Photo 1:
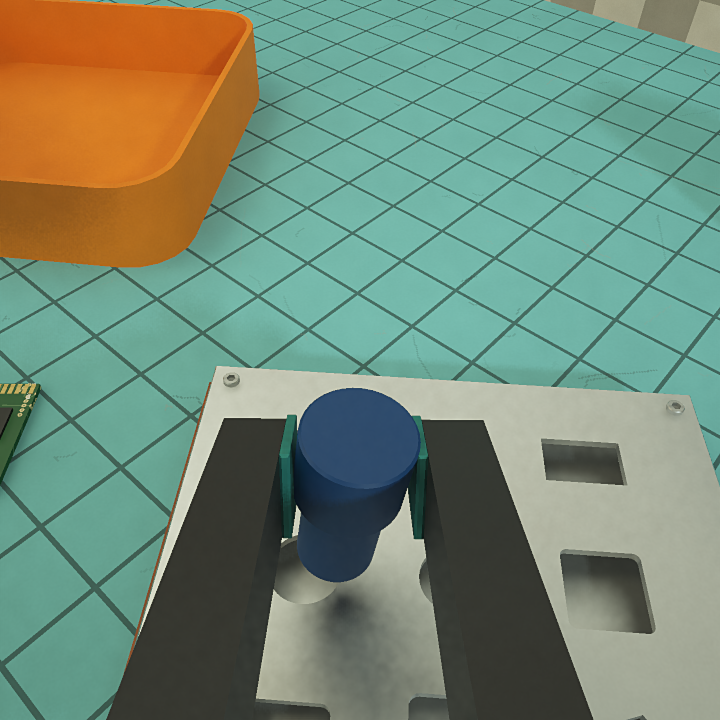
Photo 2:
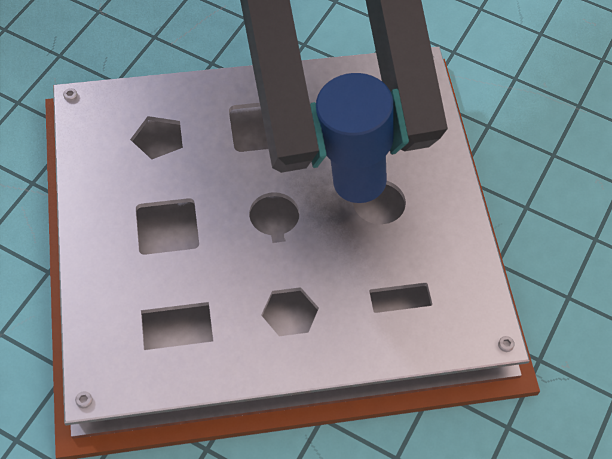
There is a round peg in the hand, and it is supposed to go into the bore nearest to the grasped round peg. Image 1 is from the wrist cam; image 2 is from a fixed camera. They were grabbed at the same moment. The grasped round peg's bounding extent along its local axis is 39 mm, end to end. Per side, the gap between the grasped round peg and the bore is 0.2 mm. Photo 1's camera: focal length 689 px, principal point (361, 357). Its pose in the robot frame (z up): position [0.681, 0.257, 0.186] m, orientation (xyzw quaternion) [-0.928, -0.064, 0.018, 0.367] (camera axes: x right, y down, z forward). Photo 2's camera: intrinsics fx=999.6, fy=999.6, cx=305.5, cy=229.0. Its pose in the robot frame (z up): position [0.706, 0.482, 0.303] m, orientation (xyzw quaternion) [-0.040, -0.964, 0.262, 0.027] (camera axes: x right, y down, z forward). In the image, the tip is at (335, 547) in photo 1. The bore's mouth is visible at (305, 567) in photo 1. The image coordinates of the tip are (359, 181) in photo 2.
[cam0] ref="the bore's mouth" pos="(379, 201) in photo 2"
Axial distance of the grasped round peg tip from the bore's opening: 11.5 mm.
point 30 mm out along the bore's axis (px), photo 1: (297, 492)
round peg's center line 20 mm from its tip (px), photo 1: (346, 494)
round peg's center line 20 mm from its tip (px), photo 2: (357, 143)
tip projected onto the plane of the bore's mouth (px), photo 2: (356, 202)
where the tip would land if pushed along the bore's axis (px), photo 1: (336, 572)
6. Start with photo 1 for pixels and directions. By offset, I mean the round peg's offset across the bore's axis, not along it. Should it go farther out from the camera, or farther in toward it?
Farther out from the camera, 1.8 mm.
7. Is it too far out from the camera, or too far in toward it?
Too far in toward the camera, 1.8 mm.
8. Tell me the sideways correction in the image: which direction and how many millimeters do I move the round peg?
Left, 6.6 mm
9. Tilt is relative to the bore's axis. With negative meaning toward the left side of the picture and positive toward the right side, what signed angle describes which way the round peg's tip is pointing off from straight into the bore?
-7°
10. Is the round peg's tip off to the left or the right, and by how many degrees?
The left, 7°
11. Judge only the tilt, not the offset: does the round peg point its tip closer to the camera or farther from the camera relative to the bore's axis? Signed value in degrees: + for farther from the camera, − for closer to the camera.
1
